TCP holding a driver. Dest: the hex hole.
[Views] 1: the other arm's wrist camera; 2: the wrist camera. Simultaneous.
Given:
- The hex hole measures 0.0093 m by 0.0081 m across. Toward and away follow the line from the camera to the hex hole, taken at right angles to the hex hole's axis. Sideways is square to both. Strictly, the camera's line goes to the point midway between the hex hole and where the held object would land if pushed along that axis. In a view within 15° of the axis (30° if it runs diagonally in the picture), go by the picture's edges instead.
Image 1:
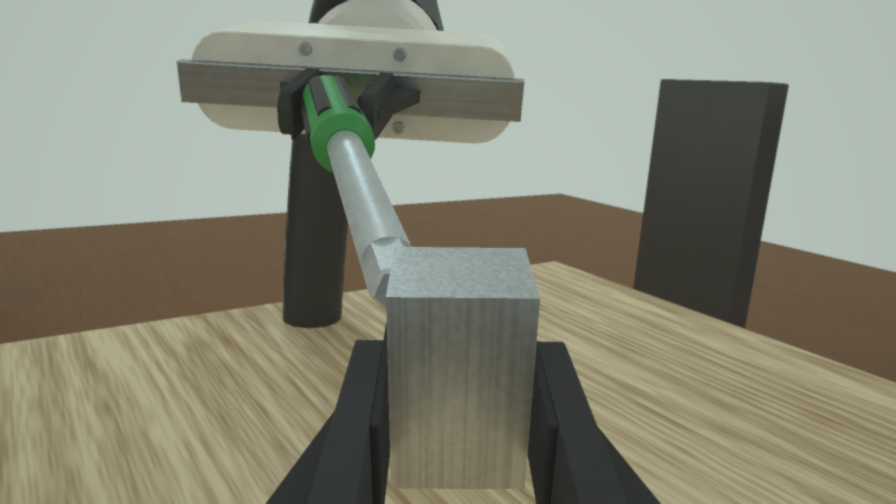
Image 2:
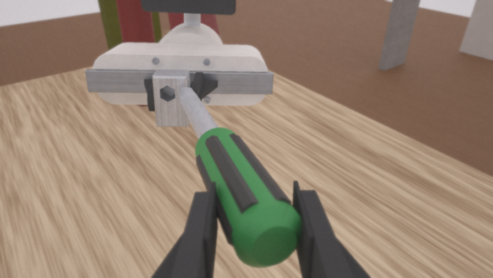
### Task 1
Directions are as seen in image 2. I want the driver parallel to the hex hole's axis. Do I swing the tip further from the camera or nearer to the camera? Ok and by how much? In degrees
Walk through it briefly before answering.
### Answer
Tip at [186, 94]
50 mm back along its center line: [203, 124]
If it were straight, that would be at [173, 130]
The difference has a component of 16.0 px nearer to the camera
At about 2.29 px/mm, that's 16.0 / 2.29 = 7.0 mm
Its tail end leans asin(7.0 / 50) = 8° that way, so its tip points further from the camera
=> nearer, 8 degrees
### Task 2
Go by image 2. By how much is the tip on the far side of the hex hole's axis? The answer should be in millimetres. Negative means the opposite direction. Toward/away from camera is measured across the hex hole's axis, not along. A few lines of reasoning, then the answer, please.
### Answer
Image 2: tip at [186, 94], hex hole at [167, 93]
Image 1: tip at [399, 291], hex hole at [468, 303]
Let g be the gap along the axis, d the offset away from image 2's camera, and s the offset to the right in image 2
s ≈ 8.9 mm
In image 2 it looks -4.4 mm out along the axis: 0.33 g + 0.94 d - 0.07 s = -4.4
In image 1 it looks 2.7 mm out along the axis: 0.48 g - 0.83 d - 0.29 s = 2.7
Solving: g = 2.5 mm, d = -4.9 mm
=> -4.9
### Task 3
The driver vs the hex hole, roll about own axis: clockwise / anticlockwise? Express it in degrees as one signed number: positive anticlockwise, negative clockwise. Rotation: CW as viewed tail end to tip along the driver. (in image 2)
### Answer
23
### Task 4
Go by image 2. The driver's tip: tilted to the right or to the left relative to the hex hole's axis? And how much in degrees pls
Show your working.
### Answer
Tip at [186, 94]
50 mm back along its center line: [203, 124]
If it were straight, that would be at [173, 130]
The difference has a component of 25.2 px to the right
At about 2.5 px/mm, that's 25.2 / 2.5 = 10.1 mm
Its tail end leans asin(10.1 / 50) = 12° that way, so its tip points to the left
=> left, 12 degrees
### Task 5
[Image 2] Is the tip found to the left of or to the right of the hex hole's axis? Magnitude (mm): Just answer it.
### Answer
right, 8.9 mm
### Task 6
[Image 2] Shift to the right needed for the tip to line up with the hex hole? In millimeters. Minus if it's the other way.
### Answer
-8.9
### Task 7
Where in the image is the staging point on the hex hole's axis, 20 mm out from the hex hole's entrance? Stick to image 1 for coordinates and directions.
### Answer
[464, 249]
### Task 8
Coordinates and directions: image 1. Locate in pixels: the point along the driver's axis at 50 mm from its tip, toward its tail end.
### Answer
[357, 179]
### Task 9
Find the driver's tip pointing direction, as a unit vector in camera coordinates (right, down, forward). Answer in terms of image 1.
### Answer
[0.25, 0.43, -0.87]
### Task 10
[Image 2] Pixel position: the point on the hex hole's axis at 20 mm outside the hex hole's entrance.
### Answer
[161, 105]
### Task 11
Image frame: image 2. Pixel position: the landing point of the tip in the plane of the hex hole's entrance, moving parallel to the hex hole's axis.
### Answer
[186, 92]
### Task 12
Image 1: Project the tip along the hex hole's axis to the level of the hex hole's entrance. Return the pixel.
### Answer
[398, 299]
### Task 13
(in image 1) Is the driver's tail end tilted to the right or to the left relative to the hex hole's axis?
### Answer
left
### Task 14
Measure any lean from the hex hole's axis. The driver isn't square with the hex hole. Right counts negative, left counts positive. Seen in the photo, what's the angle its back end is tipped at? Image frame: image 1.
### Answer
14°
